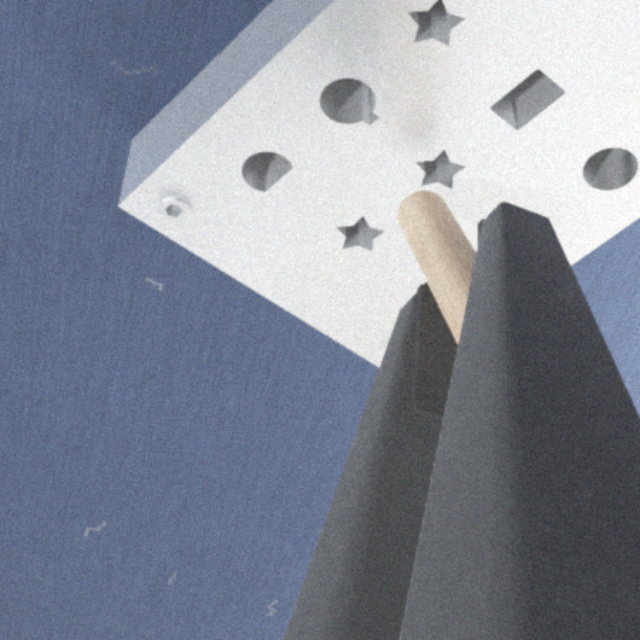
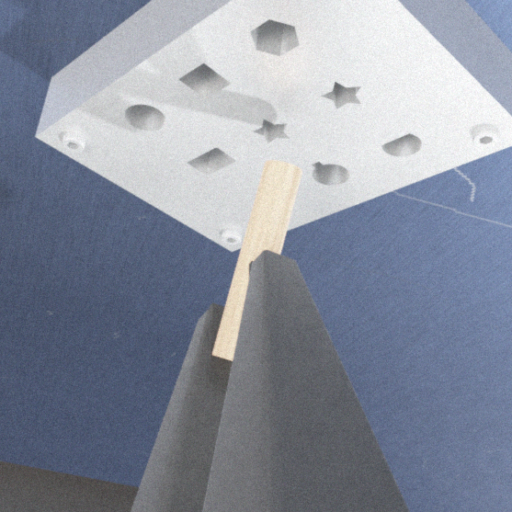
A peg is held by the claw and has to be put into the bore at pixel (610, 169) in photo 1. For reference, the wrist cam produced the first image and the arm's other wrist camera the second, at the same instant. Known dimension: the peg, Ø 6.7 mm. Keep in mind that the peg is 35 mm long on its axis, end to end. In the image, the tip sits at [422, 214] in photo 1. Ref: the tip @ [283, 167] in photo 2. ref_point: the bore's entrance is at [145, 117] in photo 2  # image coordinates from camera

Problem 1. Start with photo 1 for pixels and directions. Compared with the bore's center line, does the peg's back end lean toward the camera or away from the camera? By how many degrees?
18° toward
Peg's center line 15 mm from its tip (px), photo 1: [447, 259]
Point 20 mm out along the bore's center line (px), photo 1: [636, 271]
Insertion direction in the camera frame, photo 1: [-0.03, -0.67, 0.74]
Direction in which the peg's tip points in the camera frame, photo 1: [-0.18, -0.38, 0.91]
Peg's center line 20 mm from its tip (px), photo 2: [253, 277]
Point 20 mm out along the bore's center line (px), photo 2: [126, 211]
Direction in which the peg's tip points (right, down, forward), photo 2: [0.27, -0.96, 0.10]
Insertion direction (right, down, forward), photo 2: [0.13, -0.89, 0.44]
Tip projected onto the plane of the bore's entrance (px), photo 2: [287, 130]
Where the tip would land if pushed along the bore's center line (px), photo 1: [419, 175]

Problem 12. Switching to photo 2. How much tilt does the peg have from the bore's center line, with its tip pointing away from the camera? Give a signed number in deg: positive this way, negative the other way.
-20

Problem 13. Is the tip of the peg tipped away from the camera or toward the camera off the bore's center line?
Toward
